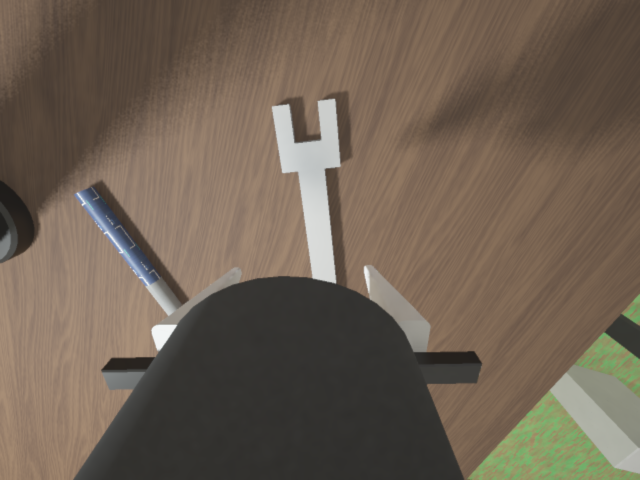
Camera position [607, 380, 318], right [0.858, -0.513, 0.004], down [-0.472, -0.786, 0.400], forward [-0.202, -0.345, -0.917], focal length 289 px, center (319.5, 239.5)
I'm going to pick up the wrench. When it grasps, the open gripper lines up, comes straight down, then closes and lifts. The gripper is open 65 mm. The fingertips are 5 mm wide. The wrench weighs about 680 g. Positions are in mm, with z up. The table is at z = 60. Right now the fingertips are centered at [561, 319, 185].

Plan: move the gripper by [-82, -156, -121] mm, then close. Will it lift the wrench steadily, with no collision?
No

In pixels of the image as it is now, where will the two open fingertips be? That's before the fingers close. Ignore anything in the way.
[292, 351] and [348, 350]

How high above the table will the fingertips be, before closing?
4 mm

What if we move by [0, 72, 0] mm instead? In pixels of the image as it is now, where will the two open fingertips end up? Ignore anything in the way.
[142, 149] and [289, 146]

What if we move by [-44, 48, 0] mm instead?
[112, 239] and [241, 236]

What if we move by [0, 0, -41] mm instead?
[256, 240] and [355, 238]

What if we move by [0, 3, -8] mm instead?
[241, 259] and [359, 256]
